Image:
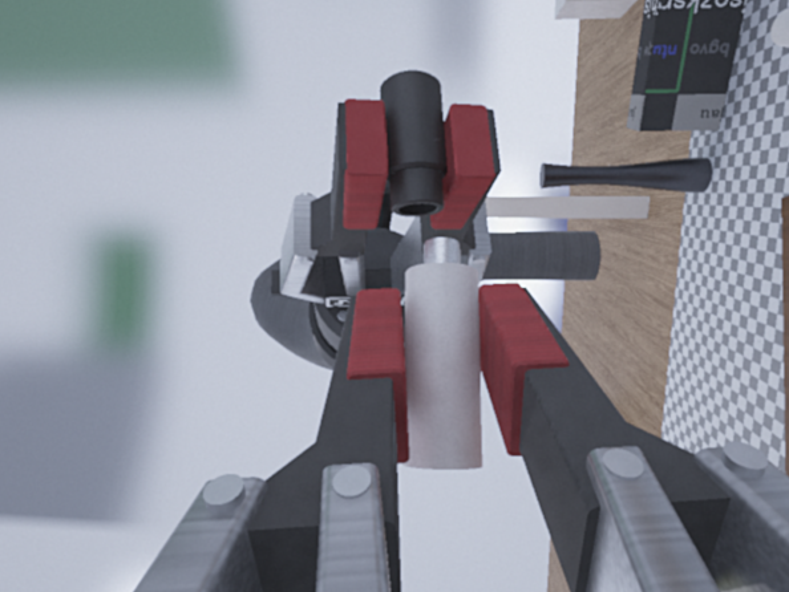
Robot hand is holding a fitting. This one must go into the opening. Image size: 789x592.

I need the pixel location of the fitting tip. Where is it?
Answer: [441, 243]
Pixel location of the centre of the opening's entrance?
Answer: [417, 209]
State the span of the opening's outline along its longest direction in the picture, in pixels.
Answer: 39
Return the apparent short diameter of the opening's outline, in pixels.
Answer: 12
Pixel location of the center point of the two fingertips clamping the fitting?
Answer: [439, 325]
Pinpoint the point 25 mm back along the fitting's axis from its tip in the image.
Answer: [441, 344]
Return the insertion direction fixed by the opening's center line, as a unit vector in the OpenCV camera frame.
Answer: [-0.06, -0.98, 0.16]
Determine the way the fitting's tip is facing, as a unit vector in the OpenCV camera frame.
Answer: [0.02, -0.96, 0.27]
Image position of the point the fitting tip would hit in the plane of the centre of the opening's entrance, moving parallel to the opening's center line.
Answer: [439, 204]
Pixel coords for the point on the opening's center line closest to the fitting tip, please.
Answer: [420, 247]
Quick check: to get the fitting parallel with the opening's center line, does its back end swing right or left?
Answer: Right
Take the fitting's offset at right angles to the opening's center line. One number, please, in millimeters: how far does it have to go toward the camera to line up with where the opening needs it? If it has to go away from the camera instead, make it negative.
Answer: -3.1 mm
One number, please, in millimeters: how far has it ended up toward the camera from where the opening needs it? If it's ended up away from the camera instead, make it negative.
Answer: +3.1 mm
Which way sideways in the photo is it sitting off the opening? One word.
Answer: right
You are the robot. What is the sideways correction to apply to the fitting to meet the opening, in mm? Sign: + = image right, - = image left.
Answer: -5.5 mm
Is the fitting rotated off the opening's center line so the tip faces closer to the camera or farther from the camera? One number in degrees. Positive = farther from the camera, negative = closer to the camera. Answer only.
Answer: 7
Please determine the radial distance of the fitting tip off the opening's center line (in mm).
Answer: 6.3
